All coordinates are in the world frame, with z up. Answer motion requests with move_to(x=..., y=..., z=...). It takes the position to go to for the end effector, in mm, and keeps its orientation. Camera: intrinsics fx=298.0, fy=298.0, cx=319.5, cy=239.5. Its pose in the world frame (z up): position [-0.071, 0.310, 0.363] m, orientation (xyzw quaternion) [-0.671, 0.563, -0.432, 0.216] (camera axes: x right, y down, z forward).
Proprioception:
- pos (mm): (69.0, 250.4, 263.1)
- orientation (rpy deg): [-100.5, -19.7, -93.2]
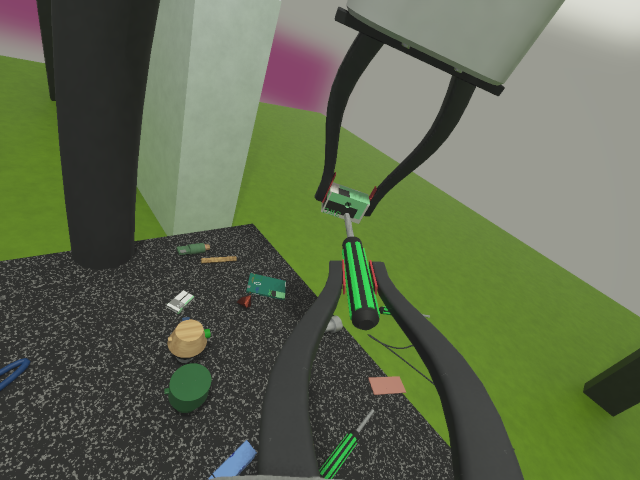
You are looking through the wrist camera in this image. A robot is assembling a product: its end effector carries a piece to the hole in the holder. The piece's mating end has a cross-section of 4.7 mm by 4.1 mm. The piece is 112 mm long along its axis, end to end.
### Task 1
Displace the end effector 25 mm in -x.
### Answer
move_to(x=44.0, y=250.4, z=263.1)
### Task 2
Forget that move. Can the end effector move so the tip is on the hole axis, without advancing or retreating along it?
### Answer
move_to(x=69.3, y=247.1, z=260.1)
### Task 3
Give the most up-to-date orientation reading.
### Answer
[-100.5, -19.7, -93.2]
